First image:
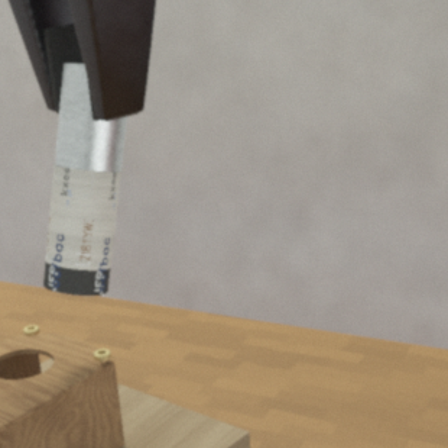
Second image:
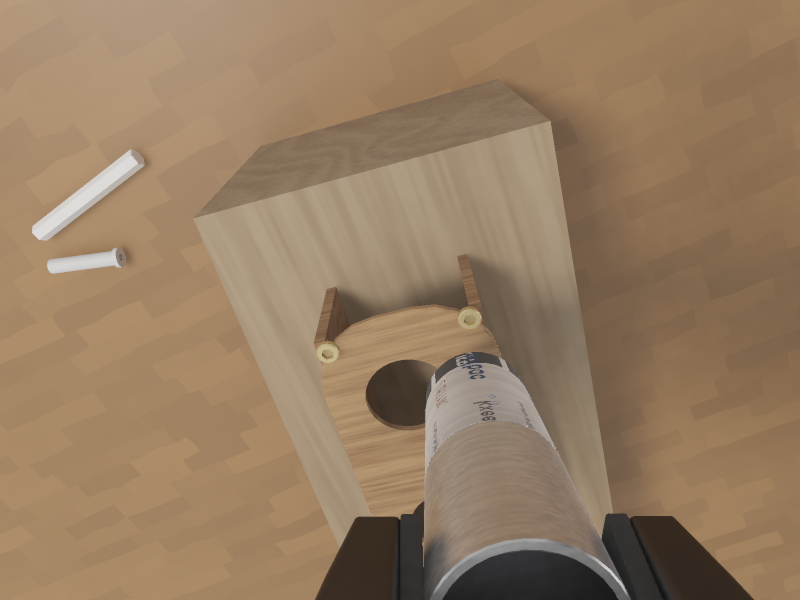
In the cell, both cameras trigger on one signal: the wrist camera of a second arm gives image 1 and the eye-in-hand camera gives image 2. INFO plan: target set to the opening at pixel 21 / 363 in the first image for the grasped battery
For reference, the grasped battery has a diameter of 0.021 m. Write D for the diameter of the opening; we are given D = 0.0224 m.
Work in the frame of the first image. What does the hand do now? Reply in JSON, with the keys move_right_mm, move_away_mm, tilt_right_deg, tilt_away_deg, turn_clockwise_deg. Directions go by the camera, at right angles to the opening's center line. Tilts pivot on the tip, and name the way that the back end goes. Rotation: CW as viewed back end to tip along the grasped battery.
{"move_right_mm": -21.4, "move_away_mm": 5.6, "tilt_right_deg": -14, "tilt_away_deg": -9, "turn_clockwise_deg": 0}
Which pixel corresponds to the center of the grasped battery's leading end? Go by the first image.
(75, 289)
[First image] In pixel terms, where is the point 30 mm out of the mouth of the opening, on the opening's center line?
(7, 281)
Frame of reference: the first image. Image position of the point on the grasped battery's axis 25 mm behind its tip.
(83, 212)
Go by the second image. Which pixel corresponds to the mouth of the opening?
(408, 396)
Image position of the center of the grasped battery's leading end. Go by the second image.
(475, 399)
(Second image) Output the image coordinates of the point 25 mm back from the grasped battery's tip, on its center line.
(486, 448)
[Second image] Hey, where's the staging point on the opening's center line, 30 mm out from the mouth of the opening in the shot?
(410, 476)
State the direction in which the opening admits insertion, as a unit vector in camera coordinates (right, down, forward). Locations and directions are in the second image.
[-0.01, -0.44, 0.90]
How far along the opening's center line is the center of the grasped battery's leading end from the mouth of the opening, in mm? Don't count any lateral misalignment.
26.0 mm
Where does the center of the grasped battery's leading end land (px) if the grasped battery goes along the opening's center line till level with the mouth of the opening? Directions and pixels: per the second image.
(463, 338)
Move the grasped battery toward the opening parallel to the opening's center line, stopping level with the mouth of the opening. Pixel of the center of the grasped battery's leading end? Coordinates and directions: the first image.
(85, 361)
